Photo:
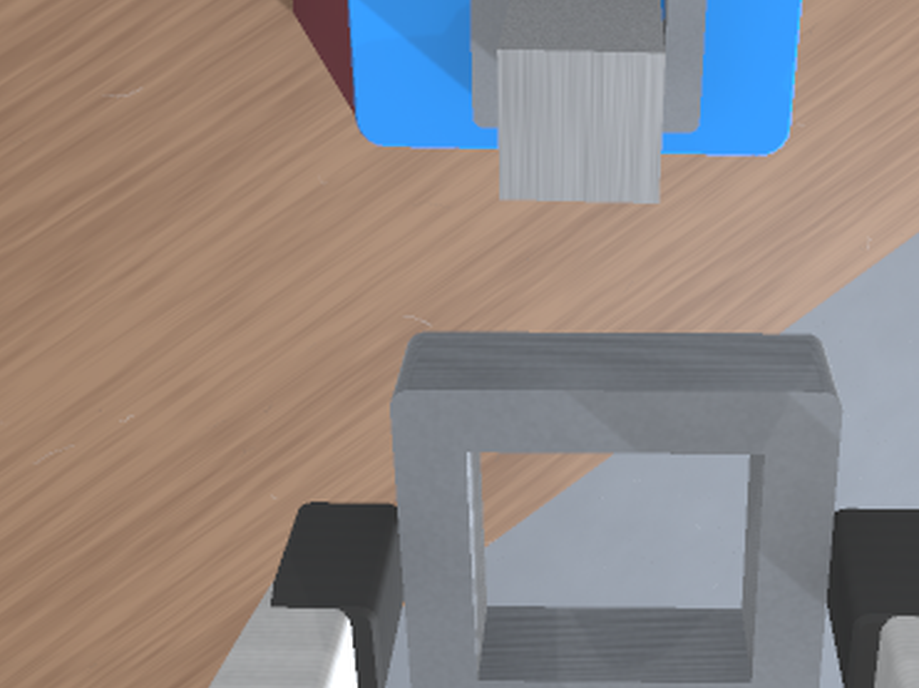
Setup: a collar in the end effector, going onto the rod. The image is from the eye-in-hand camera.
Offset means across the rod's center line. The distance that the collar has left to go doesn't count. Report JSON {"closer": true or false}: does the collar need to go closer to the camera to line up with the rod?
{"closer": true}

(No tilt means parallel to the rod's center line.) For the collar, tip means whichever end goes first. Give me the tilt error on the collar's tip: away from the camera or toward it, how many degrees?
Away from the camera, 2.2°

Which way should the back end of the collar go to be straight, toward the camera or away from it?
Away from the camera, by 2.2°.

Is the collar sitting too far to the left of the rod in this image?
No

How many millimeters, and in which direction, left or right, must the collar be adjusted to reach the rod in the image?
5.6 mm, left
